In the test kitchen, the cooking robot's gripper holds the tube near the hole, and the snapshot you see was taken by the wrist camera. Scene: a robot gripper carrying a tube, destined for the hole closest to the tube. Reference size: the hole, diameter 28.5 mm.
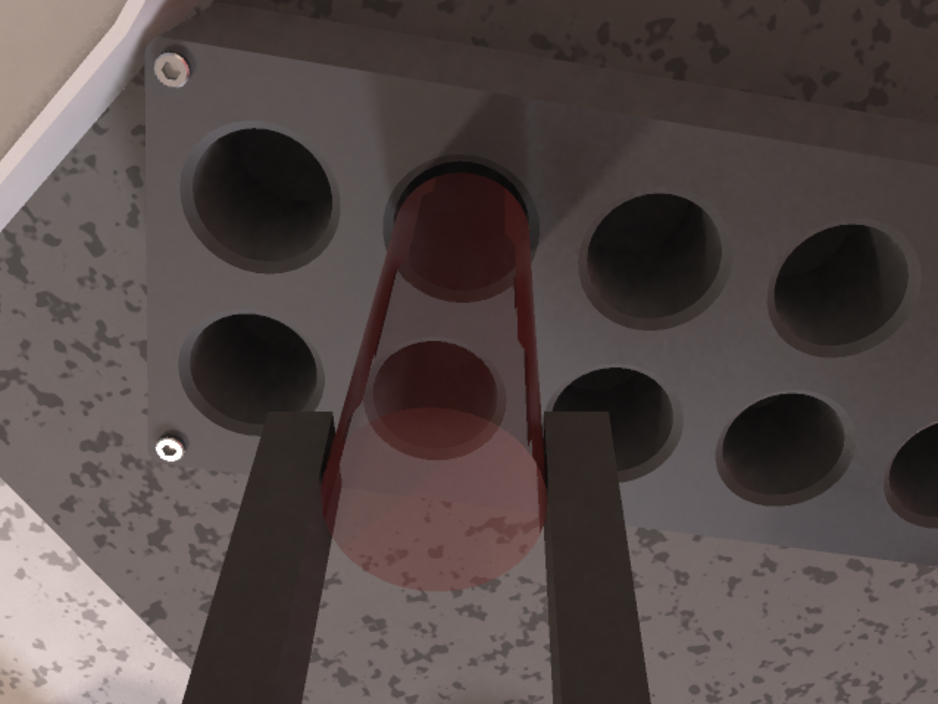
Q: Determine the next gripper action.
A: It's lined up and straight, so slide it straight in.
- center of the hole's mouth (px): [461, 231]
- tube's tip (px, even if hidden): [462, 236]
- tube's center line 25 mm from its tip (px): [456, 285]
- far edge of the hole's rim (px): [455, 293]
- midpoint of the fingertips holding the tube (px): [440, 443]
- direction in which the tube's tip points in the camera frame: [0.01, -0.47, 0.88]
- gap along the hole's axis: 2.3 mm
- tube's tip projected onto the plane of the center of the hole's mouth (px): [462, 232]
